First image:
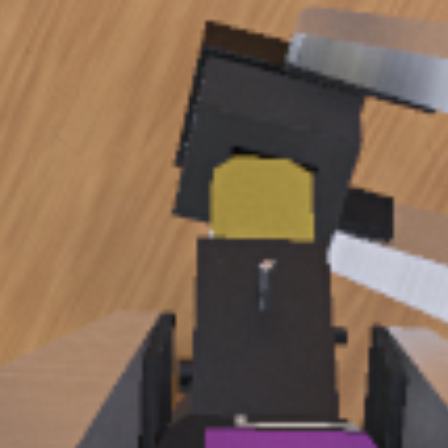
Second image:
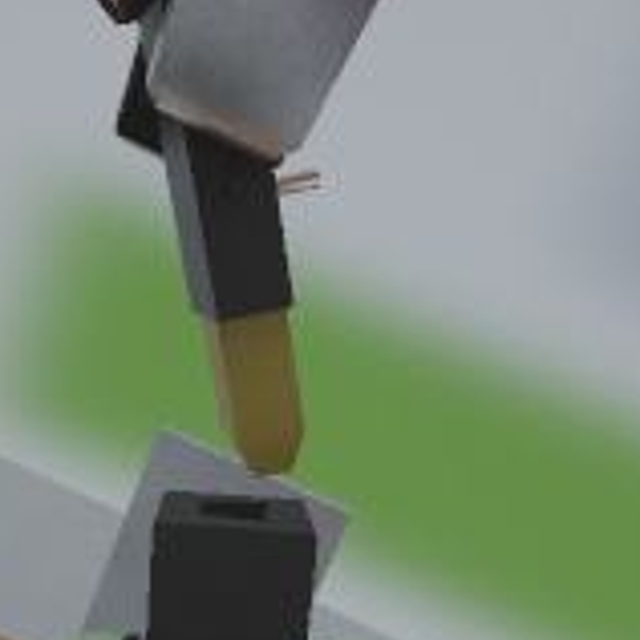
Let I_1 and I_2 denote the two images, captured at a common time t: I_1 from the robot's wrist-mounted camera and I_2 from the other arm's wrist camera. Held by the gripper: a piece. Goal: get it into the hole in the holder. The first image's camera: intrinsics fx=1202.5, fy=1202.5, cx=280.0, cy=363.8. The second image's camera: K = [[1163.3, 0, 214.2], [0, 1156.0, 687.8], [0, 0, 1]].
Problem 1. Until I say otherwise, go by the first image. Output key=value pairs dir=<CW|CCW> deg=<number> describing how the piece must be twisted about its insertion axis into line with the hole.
dir=CW deg=11
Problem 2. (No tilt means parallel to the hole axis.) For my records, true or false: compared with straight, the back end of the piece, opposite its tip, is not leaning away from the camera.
False
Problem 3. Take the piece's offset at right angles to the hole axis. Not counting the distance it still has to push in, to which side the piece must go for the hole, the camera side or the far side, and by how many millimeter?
To the far side, 4.2 mm.
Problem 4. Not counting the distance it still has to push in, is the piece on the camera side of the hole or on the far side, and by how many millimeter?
On the camera side, 4.2 mm.
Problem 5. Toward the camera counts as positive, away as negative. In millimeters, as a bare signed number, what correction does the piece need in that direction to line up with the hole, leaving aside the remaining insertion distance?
-4.2
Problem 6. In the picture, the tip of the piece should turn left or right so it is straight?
right
